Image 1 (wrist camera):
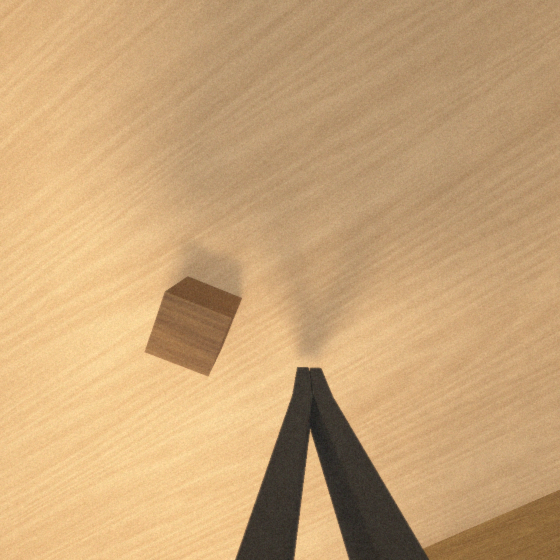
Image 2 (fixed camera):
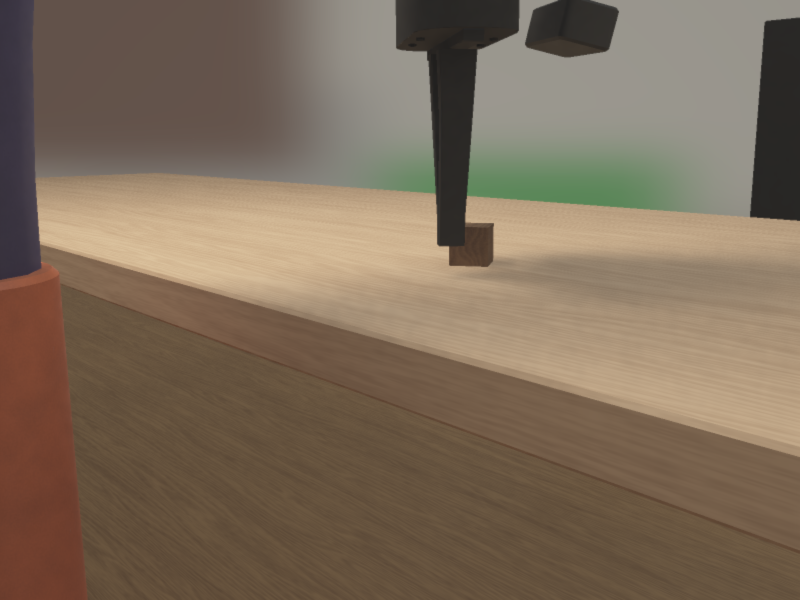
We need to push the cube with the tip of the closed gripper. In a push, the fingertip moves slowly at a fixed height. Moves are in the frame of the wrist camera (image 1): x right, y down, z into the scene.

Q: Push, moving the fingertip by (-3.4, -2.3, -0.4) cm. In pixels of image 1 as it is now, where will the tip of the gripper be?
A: (217, 326)

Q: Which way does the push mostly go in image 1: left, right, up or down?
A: left

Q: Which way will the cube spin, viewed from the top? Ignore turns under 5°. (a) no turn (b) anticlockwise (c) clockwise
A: b

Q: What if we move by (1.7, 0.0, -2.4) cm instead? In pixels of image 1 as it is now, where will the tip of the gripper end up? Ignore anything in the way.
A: (368, 410)

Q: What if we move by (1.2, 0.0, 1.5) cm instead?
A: (333, 372)
